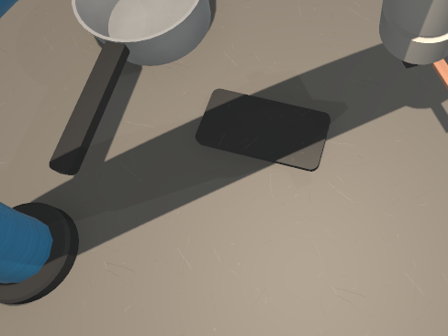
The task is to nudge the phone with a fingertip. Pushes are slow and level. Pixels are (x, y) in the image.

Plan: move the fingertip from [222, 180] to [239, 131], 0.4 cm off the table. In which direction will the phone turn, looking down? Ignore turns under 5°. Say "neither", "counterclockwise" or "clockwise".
clockwise
